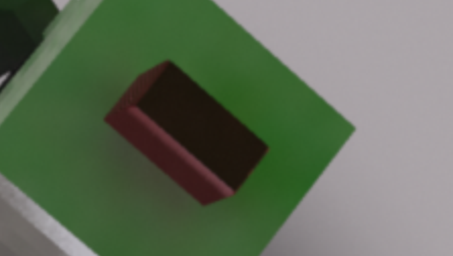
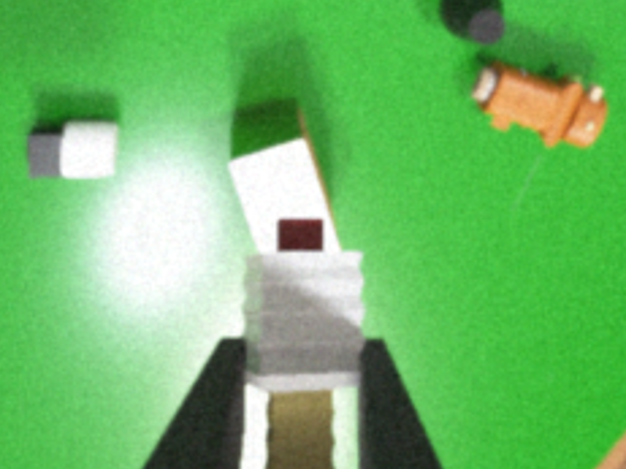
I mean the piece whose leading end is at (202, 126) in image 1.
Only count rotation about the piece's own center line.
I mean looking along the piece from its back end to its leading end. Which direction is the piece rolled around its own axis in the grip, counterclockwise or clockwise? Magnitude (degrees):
clockwise, 15.8°
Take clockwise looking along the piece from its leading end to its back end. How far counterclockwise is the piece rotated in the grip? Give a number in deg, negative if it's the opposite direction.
+15.8
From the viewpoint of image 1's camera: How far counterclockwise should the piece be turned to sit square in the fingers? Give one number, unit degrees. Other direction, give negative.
-15.8
